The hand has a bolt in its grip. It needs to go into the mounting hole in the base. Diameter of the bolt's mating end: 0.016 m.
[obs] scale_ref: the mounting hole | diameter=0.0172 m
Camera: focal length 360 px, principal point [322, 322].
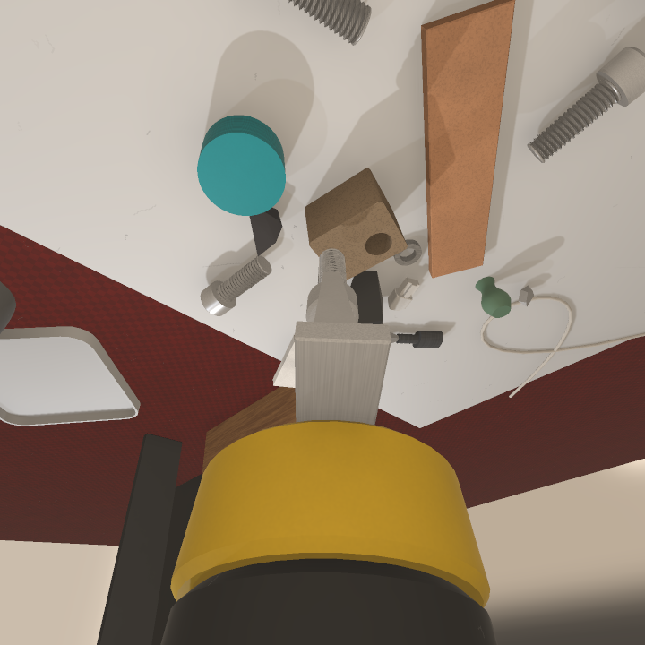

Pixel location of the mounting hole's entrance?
[378, 244]
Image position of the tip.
[332, 259]
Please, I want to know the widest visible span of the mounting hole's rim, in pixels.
28 px
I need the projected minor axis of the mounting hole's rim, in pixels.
21 px
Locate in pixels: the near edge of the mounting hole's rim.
[376, 233]
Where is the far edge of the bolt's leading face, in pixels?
[335, 270]
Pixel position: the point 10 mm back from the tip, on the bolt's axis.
[332, 268]
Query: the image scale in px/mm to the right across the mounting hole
1.6
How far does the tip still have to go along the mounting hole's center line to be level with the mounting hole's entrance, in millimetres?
13 mm
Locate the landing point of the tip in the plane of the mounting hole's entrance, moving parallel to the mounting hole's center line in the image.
[329, 246]
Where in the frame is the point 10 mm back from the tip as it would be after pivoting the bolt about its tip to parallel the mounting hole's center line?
[334, 271]
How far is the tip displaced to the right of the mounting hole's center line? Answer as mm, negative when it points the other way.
-30
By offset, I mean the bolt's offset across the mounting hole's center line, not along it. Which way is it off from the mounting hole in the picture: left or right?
Left
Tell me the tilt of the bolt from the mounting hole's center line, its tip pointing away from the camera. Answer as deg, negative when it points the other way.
13.5
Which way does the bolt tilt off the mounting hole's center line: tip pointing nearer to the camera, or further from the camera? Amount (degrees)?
Further, 13.5°
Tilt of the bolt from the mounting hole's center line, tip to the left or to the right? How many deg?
Right, 3.5°
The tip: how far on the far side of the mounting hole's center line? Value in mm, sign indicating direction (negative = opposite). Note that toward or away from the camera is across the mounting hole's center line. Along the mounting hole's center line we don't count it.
-9
